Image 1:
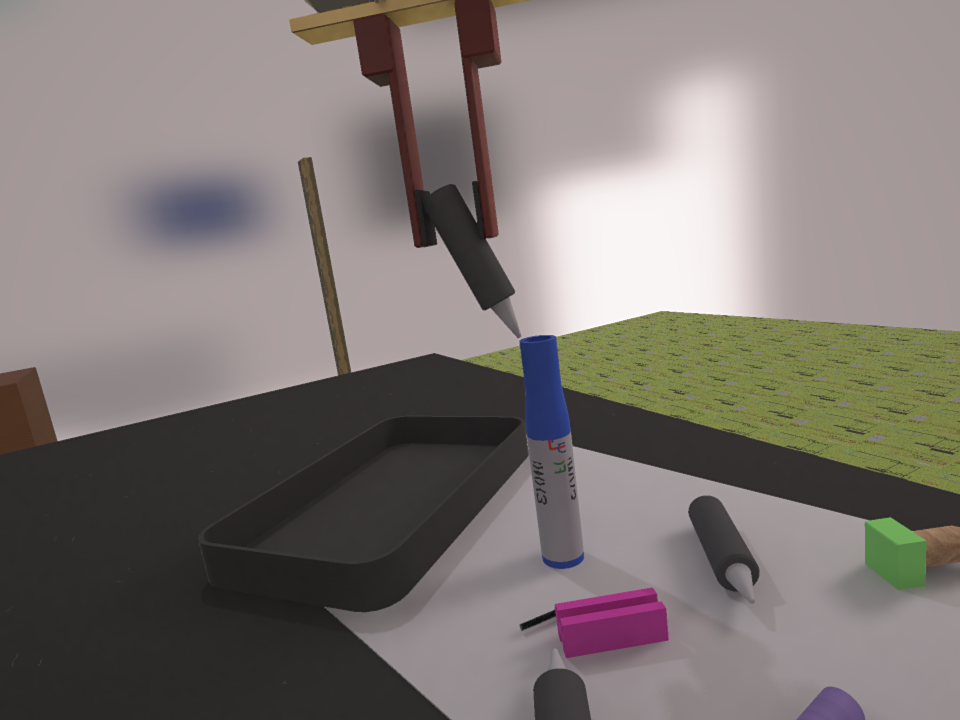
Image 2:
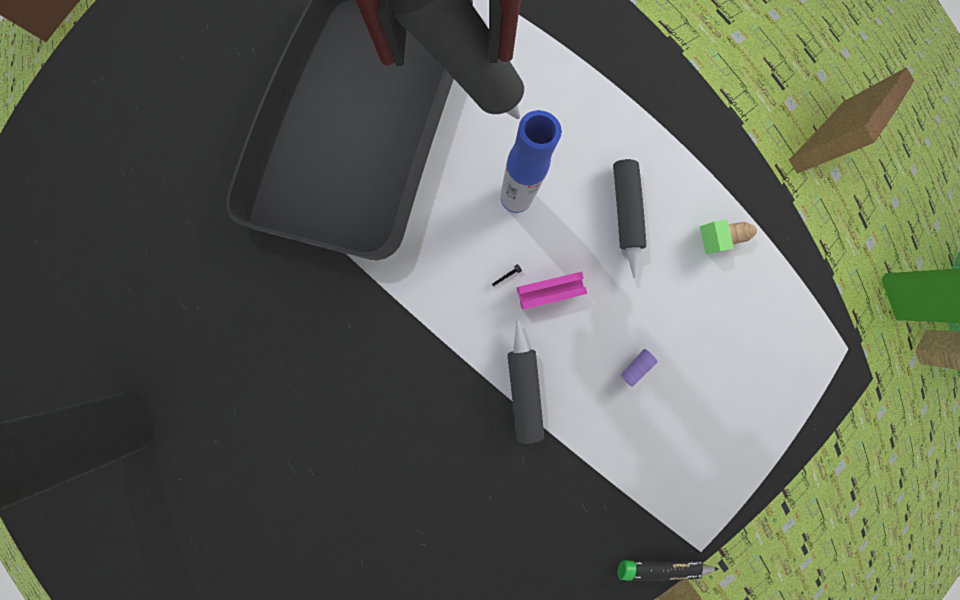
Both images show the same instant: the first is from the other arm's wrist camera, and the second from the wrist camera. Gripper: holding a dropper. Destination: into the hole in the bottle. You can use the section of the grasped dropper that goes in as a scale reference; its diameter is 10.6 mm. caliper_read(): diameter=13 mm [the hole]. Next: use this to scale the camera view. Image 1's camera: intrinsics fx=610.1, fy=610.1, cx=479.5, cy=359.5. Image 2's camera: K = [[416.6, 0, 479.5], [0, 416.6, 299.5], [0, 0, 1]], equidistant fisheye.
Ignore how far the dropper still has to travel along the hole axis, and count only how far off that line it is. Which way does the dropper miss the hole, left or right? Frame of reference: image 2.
left
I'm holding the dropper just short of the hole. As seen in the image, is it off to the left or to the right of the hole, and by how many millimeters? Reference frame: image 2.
To the left, 10 mm
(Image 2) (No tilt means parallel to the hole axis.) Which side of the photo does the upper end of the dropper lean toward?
The left.
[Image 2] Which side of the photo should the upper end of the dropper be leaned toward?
The right.
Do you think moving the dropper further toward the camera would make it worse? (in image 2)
No
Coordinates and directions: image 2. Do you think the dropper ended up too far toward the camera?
No
